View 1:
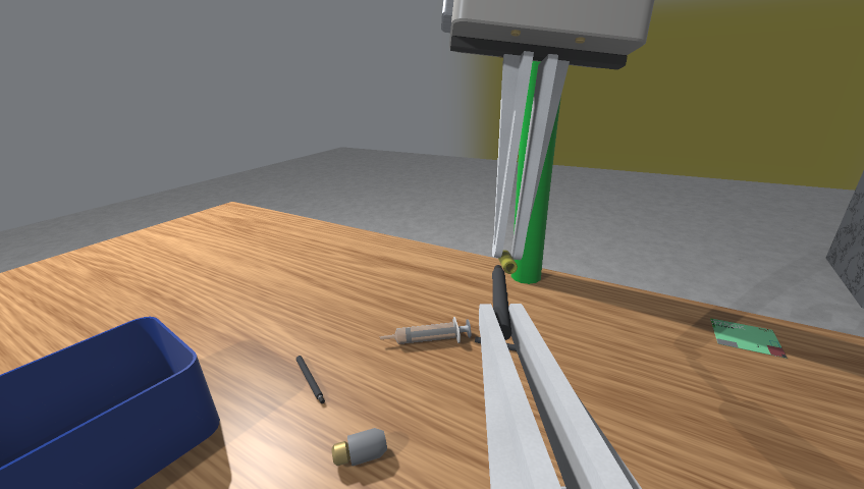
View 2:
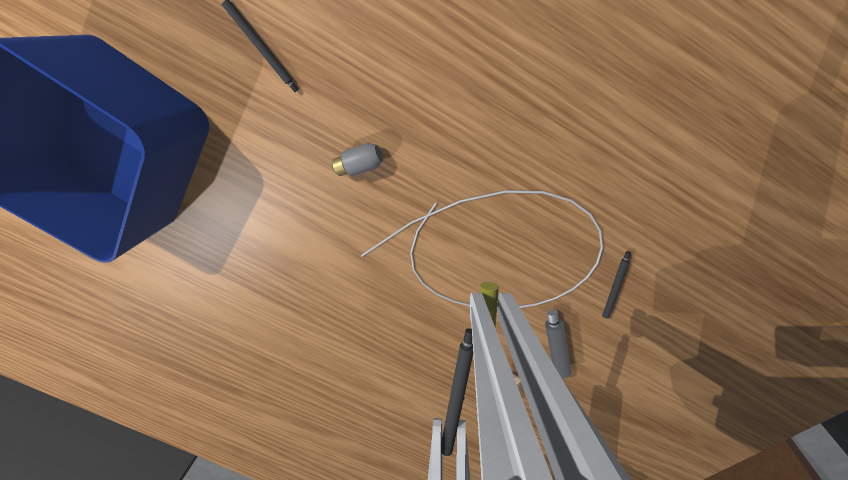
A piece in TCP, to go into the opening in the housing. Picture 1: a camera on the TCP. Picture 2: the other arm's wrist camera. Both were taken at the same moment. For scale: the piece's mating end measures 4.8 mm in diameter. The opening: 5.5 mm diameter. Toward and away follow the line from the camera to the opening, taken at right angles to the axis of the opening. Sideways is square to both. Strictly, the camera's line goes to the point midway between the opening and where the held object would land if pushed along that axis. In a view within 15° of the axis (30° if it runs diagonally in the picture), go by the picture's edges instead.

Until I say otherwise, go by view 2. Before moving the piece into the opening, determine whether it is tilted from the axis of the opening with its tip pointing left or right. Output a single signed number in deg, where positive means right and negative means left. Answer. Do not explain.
7
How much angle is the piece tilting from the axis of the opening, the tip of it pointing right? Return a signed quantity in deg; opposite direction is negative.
7
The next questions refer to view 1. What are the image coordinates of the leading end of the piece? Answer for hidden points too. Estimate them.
(498, 268)
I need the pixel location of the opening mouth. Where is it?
(510, 267)
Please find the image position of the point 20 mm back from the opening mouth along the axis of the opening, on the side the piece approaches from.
(516, 279)
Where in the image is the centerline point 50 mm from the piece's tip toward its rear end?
(500, 302)
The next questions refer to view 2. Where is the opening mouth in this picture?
(486, 330)
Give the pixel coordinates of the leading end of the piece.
(470, 331)
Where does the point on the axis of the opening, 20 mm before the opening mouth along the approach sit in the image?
(483, 365)
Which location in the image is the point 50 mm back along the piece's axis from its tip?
(454, 409)
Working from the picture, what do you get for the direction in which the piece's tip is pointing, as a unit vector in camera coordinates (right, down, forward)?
[0.12, -0.92, -0.37]
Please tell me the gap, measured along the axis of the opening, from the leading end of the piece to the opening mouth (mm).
0.9 mm
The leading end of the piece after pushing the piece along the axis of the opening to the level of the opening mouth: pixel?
(470, 329)
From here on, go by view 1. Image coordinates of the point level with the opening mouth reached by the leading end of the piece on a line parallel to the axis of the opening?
(498, 268)
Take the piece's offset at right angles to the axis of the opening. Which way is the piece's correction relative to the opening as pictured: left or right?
Right
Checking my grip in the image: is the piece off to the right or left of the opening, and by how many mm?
Left, 6.7 mm
